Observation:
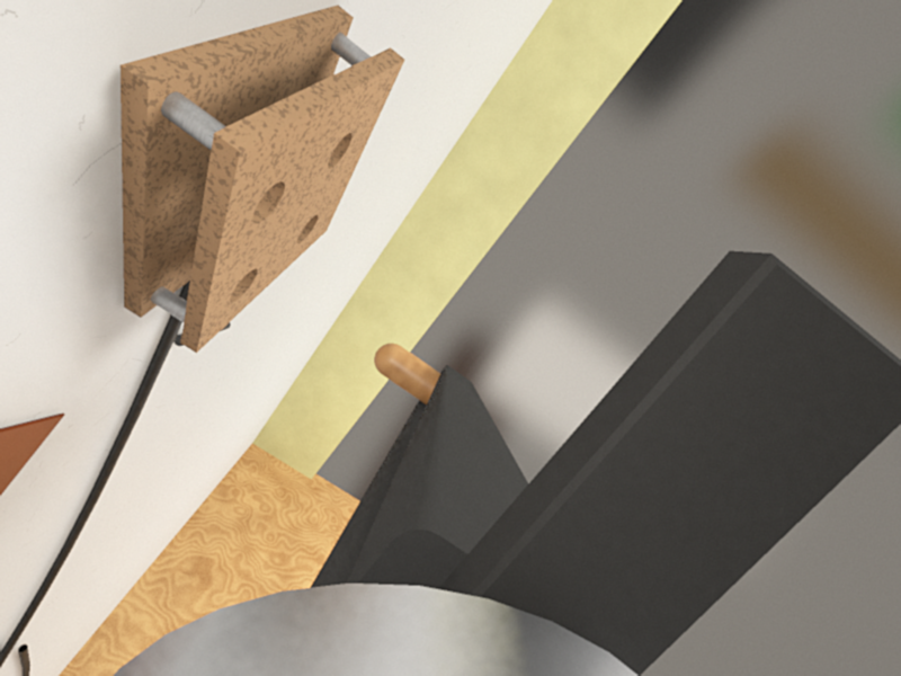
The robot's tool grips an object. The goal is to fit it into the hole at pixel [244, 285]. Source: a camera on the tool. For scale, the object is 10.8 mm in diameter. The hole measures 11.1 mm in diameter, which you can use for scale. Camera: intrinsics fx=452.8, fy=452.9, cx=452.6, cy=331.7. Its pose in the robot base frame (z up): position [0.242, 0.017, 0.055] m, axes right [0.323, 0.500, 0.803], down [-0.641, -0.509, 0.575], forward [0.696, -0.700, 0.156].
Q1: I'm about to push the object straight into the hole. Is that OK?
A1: No. Move the object 6.1 mm down in the image and 13.2 mm toward the camera. Then slide it straight in.

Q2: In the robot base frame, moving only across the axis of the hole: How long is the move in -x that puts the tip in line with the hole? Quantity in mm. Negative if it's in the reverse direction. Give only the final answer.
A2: 12.8

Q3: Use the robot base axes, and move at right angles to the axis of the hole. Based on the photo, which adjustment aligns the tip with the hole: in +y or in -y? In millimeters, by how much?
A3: 7.1 mm +y

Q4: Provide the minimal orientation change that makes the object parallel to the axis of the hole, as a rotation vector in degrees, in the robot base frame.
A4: [0, 0, 0]
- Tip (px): (377, 350)
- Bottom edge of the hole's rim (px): (231, 302)
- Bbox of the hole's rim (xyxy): [230, 268, 257, 302]
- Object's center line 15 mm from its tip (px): (416, 377)
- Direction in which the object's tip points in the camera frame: [-0.80, -0.58, -0.16]
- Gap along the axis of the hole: 39.8 mm
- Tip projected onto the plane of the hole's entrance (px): (267, 275)
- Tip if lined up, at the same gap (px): (367, 368)
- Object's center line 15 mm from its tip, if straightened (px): (416, 377)
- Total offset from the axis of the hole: 14.6 mm
